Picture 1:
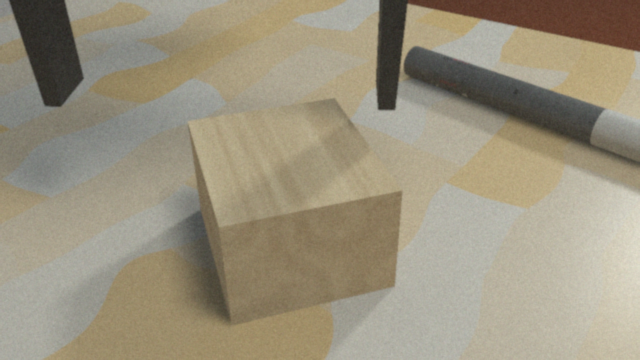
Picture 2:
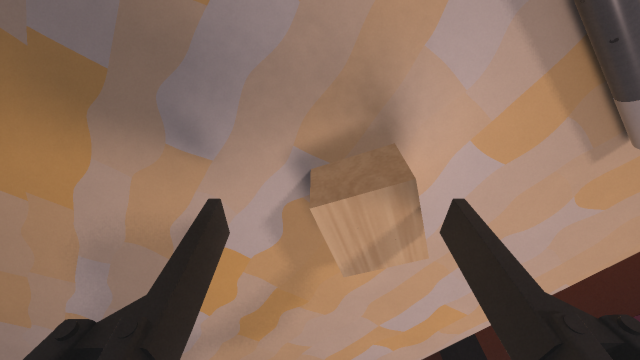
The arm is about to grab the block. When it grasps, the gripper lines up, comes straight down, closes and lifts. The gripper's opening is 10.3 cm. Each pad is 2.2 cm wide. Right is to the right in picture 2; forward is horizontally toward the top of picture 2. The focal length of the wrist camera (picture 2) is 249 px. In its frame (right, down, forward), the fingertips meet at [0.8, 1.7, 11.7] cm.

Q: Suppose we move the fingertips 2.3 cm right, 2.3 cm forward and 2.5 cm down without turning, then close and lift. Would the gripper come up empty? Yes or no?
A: Yes

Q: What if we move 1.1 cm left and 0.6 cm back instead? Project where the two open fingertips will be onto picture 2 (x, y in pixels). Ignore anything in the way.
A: [205, 226] and [419, 225]

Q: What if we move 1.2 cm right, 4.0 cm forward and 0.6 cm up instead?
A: [231, 144] and [518, 145]

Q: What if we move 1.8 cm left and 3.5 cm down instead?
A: [213, 175] and [389, 175]

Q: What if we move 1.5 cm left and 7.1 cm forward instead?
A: [127, 44] and [461, 48]
